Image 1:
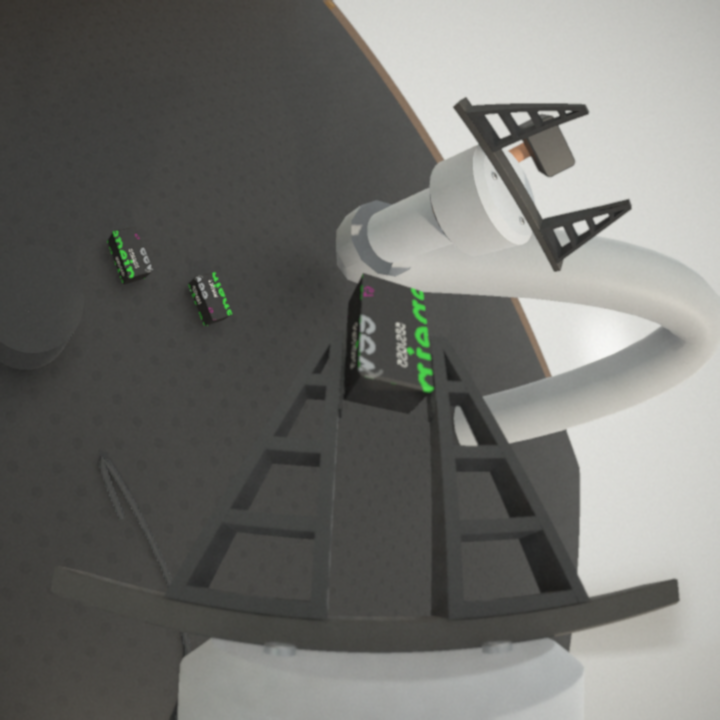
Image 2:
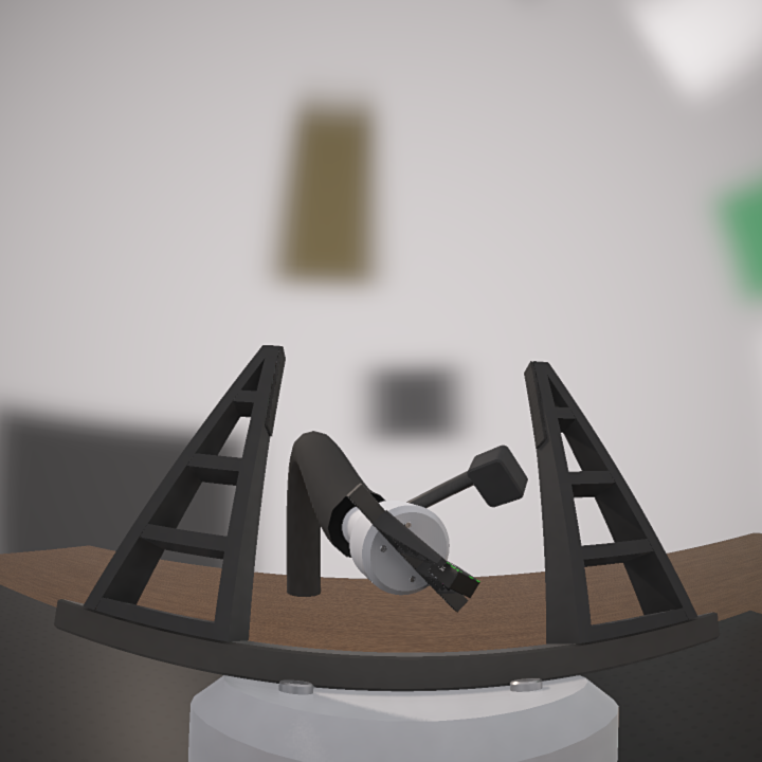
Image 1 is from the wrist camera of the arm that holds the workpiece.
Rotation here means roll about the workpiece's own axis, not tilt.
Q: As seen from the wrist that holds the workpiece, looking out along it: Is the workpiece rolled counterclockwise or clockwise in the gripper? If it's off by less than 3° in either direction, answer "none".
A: clockwise
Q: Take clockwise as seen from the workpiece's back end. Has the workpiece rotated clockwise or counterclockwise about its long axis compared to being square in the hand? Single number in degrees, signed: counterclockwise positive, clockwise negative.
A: -17
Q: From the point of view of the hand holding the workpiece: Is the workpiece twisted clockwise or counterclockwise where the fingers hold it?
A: clockwise
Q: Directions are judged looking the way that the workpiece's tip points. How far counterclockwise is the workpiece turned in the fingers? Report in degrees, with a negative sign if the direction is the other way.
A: -17
